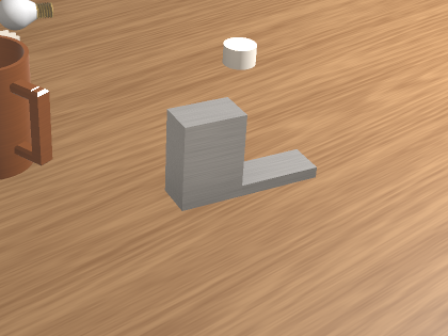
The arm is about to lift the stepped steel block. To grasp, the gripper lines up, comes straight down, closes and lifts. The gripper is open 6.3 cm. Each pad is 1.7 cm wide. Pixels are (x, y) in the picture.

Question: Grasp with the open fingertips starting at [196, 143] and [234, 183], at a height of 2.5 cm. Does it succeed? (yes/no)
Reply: yes
